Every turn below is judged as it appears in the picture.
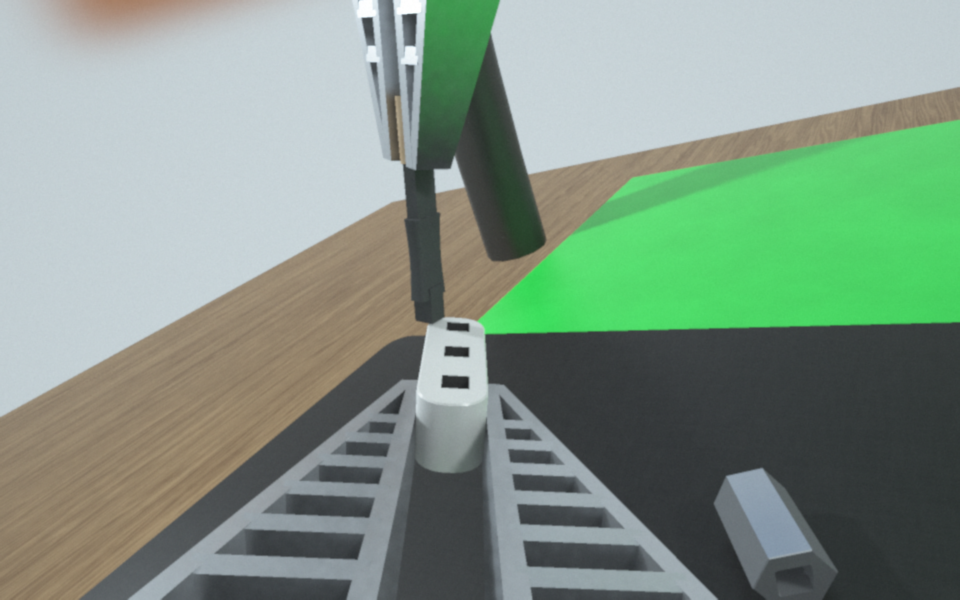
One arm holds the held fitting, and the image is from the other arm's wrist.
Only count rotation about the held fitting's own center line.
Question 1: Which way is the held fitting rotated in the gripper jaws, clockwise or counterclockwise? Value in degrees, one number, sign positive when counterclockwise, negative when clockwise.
27
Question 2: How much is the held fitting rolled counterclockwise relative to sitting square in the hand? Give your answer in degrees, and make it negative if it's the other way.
27
